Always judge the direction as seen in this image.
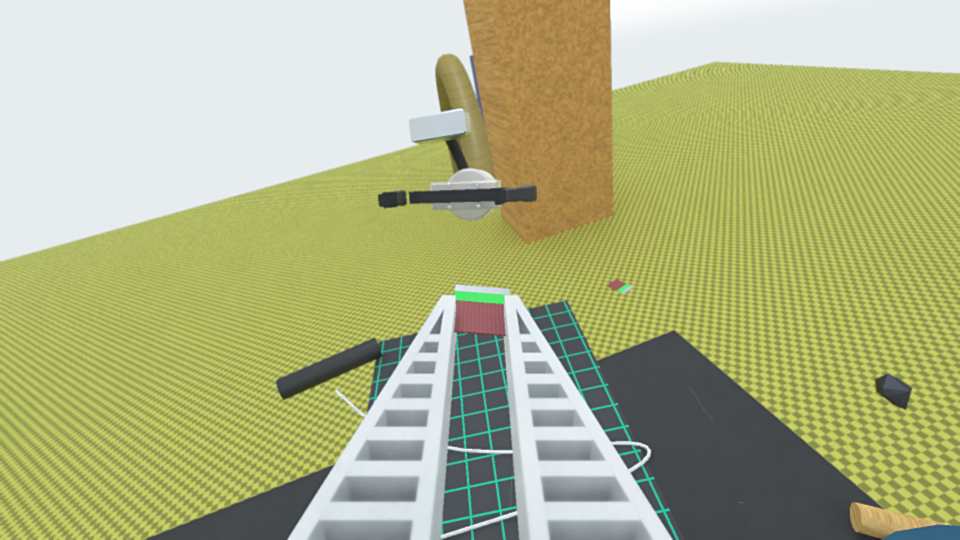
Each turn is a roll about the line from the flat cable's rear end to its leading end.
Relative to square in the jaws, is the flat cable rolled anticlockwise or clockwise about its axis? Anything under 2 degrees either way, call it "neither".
clockwise
